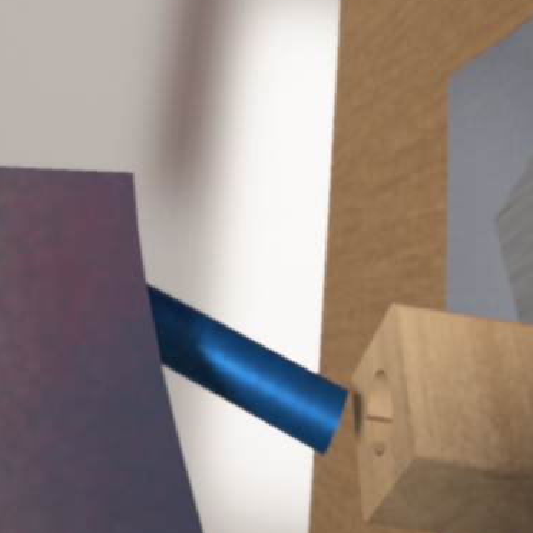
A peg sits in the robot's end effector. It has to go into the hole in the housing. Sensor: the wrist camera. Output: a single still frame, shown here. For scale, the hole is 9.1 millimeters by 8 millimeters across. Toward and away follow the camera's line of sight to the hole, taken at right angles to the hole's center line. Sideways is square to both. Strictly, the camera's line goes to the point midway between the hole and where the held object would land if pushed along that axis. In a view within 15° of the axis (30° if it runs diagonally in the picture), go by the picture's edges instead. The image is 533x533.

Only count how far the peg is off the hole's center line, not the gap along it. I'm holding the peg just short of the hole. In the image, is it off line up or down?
down
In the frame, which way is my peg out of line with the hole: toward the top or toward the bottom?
bottom
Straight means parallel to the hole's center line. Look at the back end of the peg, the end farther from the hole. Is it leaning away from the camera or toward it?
Away
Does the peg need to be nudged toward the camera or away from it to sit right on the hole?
Toward it
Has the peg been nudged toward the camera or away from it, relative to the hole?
Away from it
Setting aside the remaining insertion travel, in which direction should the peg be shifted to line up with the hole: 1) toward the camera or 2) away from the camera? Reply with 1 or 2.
1
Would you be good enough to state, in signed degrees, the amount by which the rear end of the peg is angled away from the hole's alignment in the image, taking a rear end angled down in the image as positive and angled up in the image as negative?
-19°
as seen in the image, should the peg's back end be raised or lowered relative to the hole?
it should be lowered.
